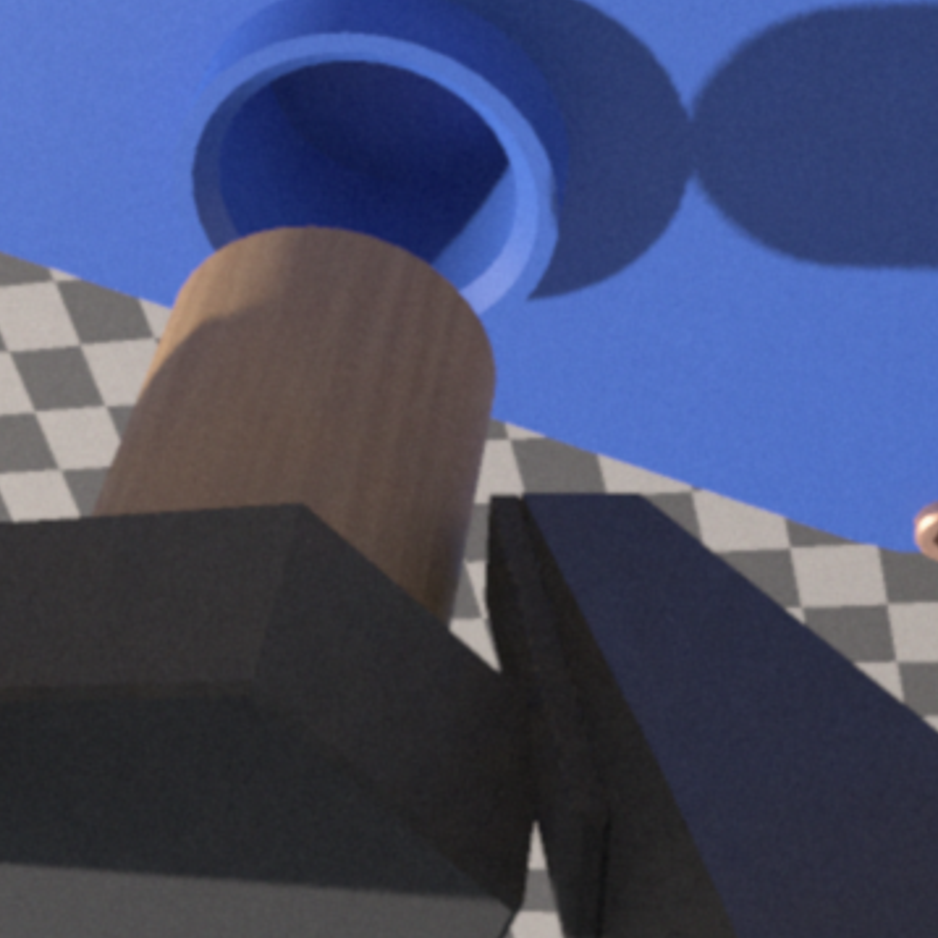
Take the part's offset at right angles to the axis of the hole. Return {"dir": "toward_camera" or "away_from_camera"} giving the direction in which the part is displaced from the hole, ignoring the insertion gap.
{"dir": "toward_camera"}
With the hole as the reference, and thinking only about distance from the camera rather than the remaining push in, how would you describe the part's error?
Closer to the camera than the target
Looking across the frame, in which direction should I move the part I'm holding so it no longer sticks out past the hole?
To the left.
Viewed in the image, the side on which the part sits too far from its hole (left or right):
Right
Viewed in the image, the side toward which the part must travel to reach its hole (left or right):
Left
